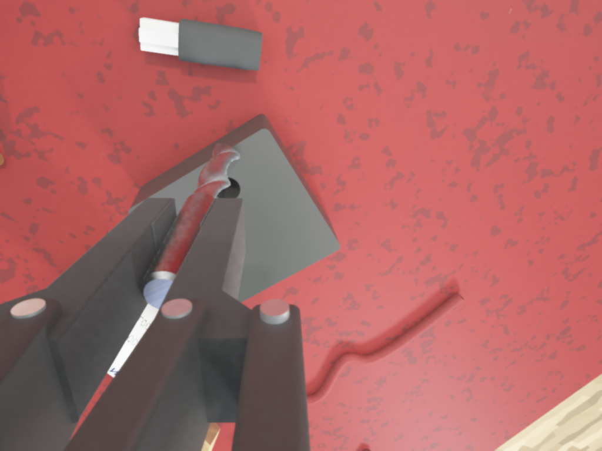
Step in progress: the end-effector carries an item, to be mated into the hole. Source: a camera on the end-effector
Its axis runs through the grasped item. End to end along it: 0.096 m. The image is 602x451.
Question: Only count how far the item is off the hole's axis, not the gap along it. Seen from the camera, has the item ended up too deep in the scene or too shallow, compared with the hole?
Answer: Too shallow
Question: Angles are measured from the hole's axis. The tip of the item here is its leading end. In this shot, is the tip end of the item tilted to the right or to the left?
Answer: It's tilted to the right.
